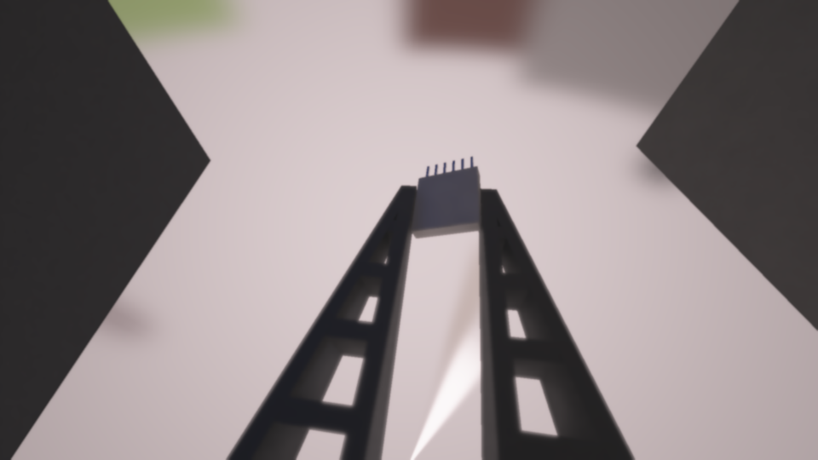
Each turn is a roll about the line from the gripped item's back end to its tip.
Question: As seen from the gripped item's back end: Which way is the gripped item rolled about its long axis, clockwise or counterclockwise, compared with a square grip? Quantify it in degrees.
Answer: 18 degrees counterclockwise
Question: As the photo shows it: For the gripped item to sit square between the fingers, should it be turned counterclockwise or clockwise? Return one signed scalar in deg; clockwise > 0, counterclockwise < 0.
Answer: 18
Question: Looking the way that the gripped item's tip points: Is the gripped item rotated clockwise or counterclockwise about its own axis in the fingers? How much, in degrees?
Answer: 18 degrees counterclockwise
